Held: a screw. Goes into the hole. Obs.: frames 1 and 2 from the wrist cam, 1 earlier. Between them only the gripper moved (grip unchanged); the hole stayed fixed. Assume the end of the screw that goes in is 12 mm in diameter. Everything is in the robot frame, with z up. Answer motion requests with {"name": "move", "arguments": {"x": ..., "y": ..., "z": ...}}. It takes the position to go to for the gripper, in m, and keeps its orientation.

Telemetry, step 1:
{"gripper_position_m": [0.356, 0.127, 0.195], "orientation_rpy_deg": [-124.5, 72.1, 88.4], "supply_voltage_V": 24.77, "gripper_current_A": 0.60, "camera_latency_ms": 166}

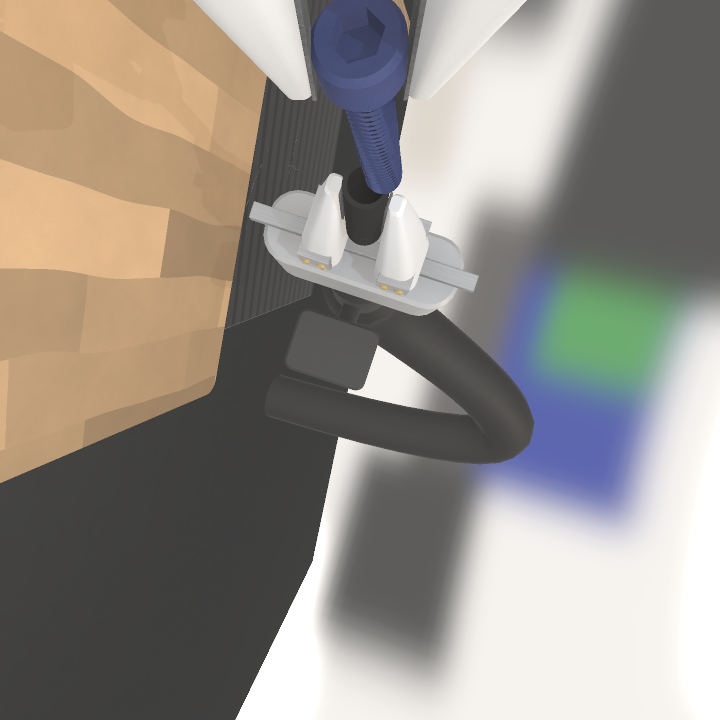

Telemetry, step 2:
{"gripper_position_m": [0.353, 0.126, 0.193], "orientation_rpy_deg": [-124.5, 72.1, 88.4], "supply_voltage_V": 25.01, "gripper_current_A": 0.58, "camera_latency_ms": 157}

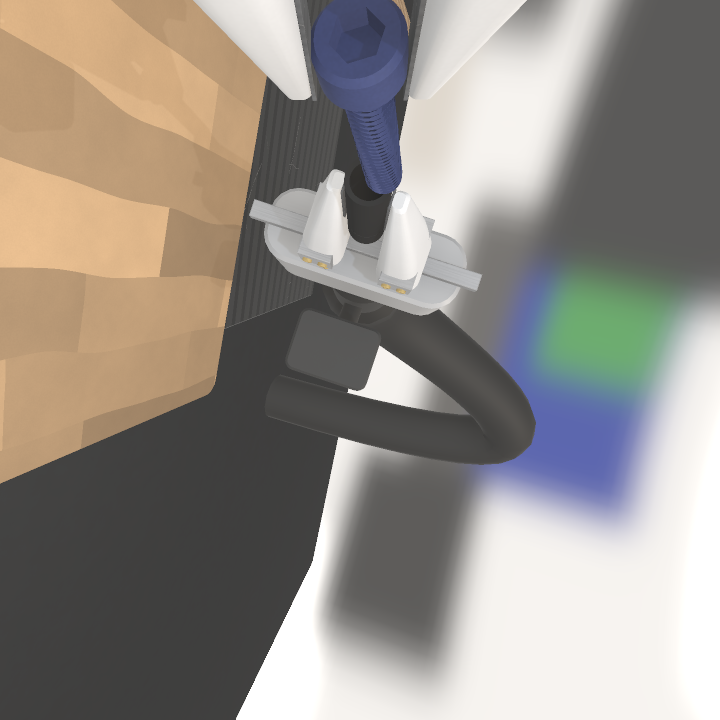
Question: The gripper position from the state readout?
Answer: [0.353, 0.126, 0.193]
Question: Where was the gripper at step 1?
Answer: [0.356, 0.127, 0.195]
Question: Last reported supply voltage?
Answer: 25.01 V
